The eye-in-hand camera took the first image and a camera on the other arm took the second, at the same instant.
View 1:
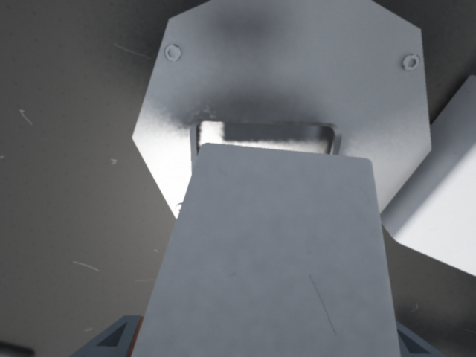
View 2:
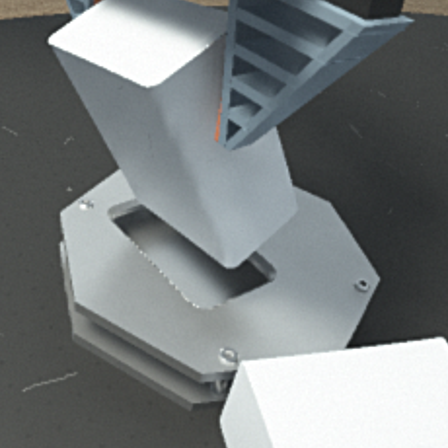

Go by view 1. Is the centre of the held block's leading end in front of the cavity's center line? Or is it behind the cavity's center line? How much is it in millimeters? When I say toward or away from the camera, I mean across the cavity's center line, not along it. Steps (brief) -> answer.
View 1: leading end at (279, 179), cavity at (263, 164)
View 2: leading end at (212, 202), cavity at (189, 241)
Let g be the gap along the axis, d the offset away from view 1's camera, and s the offset to the right in view 1
s ≈ 5.0 mm
In view 1 it looks 6.2 mm out along the axis: 0.4 g + 0.91 d - 0.05 s = 6.2
In view 2 it looks 14.8 mm out along the axis: 0.78 g - 0.54 d - 0.31 s = 14.8
Solving: g = 19.8 mm, d = -1.6 mm
Final answer: In front, 1.6 mm
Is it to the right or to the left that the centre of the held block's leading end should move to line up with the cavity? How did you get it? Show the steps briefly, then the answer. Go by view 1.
Leading end at (279, 179), cavity at (263, 164)
Gap along the axis ≈ 19.8 mm
Pushed straight in, it lands at (274, 158)
Its miss has a component of 12.0 px to the right
Scale that way ≈ 2.38 px/mm
Offset = 12.0 / 2.38 = 5.0 mm
Final answer: Left
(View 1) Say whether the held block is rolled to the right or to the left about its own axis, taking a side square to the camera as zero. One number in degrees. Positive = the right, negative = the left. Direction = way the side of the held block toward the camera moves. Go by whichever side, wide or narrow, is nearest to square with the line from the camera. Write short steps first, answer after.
Across its leading end, its midline runs from (204, 171) to (359, 188)
Square to the camera, that would run from (205, 172) to (360, 187)
So it's rolled about 2° to the right
Final answer: 2
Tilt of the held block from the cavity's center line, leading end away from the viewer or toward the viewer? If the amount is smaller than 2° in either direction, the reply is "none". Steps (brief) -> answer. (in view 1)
If it were straight, the held block would be seen about 27° from end-on
It's seen about 52° from end-on
Its rear end leans 52 - 27 = 25° away from the viewer, so its leading end points toward the viewer
Final answer: Toward
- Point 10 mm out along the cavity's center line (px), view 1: (265, 175)
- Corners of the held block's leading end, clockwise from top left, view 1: (199, 140), (375, 158), (346, 212), (209, 195)
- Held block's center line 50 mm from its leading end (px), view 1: (265, 332)
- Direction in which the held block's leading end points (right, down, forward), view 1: [0.16, -0.79, 0.60]
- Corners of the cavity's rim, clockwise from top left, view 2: (107, 211), (180, 188), (276, 274), (201, 308)
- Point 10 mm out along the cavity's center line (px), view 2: (193, 219)
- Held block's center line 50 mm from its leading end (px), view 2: (163, 87)
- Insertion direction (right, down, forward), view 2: [-0.05, 0.73, 0.68]
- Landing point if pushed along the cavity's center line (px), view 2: (203, 246)
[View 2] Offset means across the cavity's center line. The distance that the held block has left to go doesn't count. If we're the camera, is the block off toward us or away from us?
toward us
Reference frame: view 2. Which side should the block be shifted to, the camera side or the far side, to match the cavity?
The far side, 1.0 mm.
